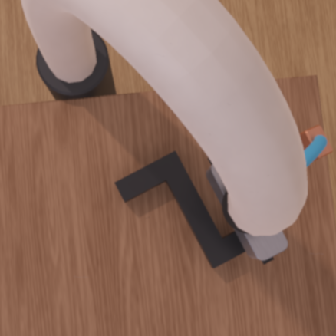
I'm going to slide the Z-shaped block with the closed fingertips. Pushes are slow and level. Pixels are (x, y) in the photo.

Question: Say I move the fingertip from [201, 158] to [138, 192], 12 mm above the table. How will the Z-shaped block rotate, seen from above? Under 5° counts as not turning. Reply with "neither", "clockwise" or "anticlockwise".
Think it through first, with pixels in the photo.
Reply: In the photo, it goes mostly left.
The center of mass is at [193, 209].
The push's line passes above the center of mass.
Pushing left, above the center of mass, turns it counterclockwise.
Answer: anticlockwise
